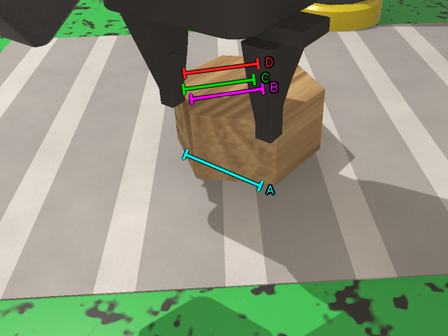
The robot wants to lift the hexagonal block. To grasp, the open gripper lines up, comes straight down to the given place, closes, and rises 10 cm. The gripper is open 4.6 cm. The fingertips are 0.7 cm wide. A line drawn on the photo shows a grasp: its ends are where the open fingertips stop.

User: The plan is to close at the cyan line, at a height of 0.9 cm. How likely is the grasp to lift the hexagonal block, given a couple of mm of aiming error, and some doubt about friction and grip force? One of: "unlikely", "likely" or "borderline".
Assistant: unlikely
